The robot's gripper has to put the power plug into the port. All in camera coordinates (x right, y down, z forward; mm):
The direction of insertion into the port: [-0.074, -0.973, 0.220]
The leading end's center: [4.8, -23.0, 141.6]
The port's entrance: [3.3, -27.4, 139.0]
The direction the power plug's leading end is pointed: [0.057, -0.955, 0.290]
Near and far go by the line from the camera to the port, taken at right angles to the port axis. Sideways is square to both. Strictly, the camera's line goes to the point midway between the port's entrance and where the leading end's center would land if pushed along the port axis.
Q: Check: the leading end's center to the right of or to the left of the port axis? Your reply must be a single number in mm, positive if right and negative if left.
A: 1

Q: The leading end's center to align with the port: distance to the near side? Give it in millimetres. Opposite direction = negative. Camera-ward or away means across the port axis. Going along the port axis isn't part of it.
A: 4

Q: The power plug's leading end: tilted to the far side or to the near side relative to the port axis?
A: Far side

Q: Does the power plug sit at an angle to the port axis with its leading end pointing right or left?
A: Right
